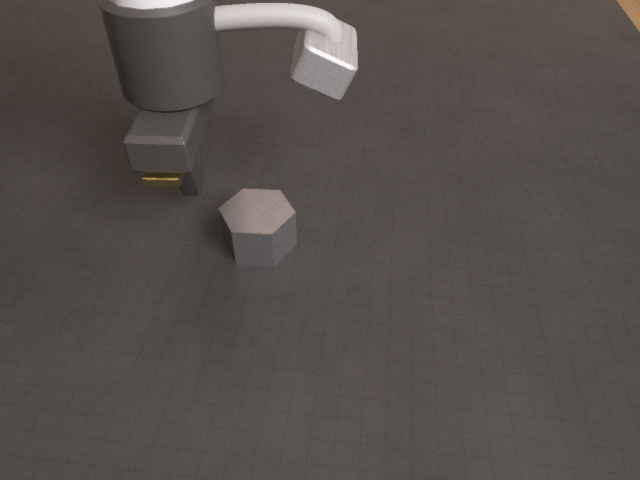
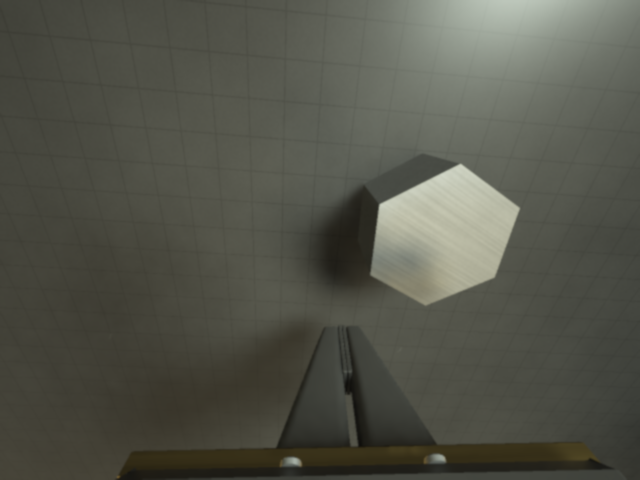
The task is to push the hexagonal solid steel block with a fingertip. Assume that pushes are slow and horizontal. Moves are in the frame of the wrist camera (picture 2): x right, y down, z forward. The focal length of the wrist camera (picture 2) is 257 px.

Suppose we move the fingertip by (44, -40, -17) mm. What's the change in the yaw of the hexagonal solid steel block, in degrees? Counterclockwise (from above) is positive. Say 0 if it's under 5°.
45

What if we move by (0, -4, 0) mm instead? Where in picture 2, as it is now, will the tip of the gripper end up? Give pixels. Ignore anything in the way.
(341, 327)

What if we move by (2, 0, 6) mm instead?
(345, 331)
